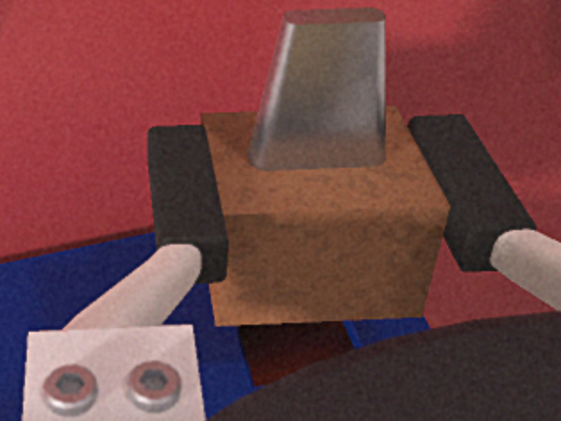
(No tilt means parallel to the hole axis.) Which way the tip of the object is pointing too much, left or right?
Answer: It points too much to the left.
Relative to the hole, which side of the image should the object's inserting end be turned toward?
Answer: Right
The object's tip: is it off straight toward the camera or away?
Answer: Away, by 4.9°.
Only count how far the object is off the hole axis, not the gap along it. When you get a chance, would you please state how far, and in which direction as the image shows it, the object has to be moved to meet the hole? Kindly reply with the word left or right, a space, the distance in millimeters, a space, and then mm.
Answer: left 1.3 mm
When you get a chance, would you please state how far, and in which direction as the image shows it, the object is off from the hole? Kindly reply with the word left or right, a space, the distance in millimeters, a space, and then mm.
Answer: right 1.3 mm
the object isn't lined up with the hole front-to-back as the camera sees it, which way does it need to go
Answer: back, away from the camera
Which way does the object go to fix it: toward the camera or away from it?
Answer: Away from the camera, 0.8 mm.
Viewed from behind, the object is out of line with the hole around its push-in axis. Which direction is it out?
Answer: Clockwise
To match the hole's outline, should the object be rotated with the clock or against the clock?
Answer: against
